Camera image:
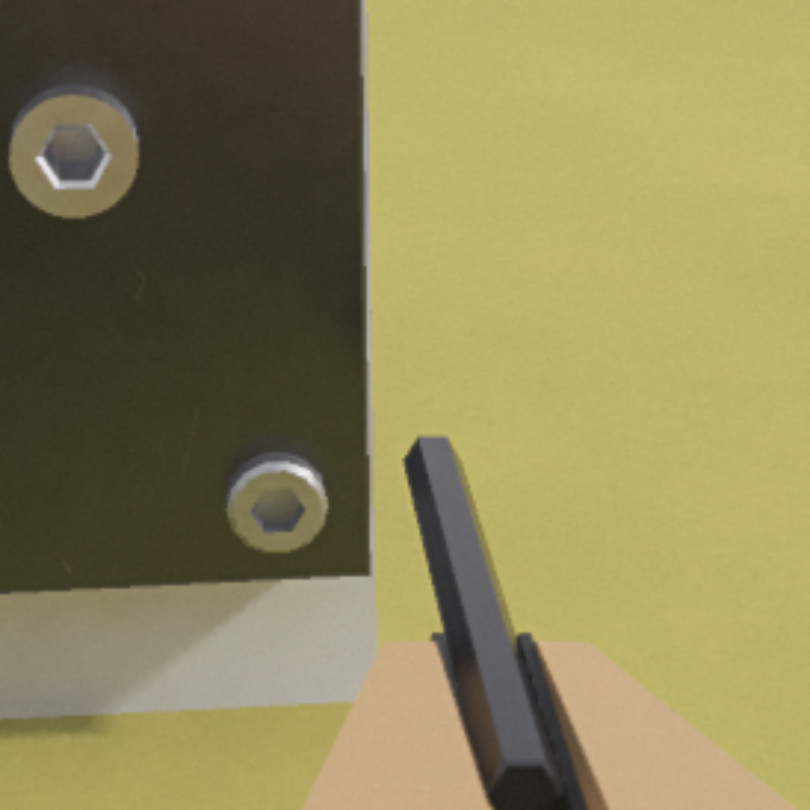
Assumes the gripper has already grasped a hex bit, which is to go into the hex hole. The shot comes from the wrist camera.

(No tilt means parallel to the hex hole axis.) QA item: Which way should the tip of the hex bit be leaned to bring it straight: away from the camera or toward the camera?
The tip should be leaned 8° toward the camera.
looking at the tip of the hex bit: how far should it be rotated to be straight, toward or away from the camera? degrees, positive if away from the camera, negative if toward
-8°
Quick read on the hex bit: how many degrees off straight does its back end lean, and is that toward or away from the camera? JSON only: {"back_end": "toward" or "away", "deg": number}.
{"back_end": "toward", "deg": 8}
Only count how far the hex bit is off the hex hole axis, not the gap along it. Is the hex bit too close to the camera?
No.
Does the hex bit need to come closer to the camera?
Yes.
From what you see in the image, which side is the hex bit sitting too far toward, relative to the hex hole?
The right
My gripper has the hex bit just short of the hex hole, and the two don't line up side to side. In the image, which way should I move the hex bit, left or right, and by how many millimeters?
Left, 16.2 mm
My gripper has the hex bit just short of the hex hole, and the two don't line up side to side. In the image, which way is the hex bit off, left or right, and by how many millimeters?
Right, 16.2 mm
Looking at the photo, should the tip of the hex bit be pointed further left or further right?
It should be pointed further left.
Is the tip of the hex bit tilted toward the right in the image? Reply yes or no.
yes
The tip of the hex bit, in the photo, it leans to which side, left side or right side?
right
